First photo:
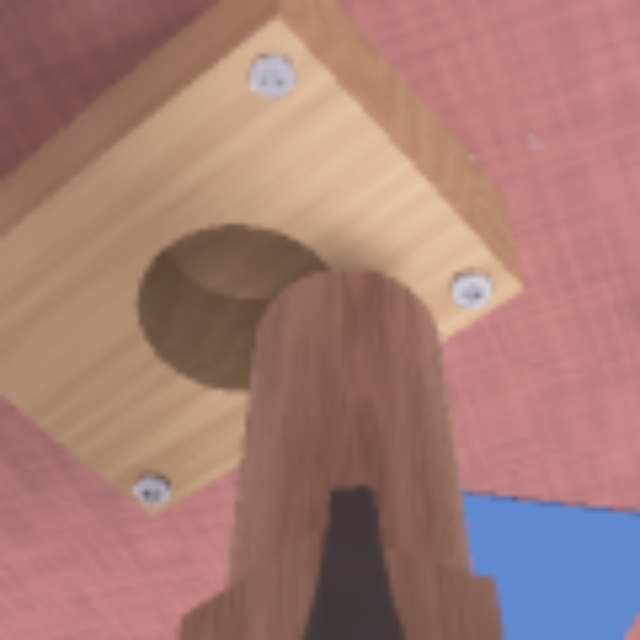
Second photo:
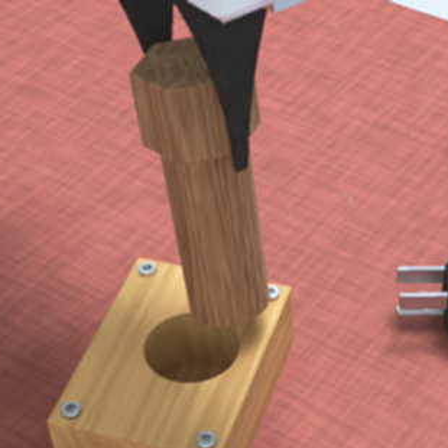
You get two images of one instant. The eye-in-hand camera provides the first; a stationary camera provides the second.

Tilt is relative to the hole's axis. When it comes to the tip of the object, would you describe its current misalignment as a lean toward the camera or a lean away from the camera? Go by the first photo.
Away
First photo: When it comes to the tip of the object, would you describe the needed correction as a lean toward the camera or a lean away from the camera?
Toward
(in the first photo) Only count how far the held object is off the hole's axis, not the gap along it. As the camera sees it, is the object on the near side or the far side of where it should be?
the near side
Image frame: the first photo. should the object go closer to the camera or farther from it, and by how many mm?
farther from the camera, 2.2 mm
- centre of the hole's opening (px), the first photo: (240, 312)
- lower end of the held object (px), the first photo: (348, 351)
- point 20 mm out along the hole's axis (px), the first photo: (230, 403)
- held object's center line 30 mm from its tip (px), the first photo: (349, 481)
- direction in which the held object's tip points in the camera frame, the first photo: [0.01, -0.44, 0.90]
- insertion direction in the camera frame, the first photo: [0.02, -0.57, 0.82]
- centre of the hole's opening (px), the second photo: (191, 346)
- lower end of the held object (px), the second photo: (229, 301)
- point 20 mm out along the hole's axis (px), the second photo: (186, 301)
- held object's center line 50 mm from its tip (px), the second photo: (206, 163)
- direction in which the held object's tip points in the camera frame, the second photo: [0.11, 0.76, 0.64]
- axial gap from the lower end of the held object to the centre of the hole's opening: 10.4 mm
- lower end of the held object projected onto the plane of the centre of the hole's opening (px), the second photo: (231, 324)
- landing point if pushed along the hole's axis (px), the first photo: (347, 306)
